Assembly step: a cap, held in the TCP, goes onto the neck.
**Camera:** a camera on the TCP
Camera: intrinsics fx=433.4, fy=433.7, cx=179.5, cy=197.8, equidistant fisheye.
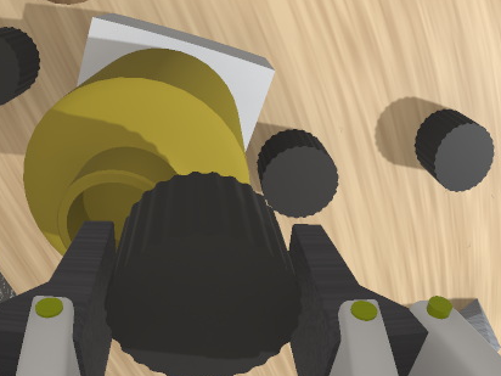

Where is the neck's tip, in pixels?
[117, 231]
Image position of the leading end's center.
[201, 244]
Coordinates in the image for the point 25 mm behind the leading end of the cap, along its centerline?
[203, 309]
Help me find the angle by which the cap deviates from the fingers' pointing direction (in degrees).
0 degrees
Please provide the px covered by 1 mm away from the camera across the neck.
3.1
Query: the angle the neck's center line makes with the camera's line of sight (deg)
34 degrees
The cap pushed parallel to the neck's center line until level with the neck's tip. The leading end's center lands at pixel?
[201, 236]
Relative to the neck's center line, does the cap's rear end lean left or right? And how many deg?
right, 3 degrees
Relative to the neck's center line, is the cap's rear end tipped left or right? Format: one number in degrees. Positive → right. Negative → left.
3
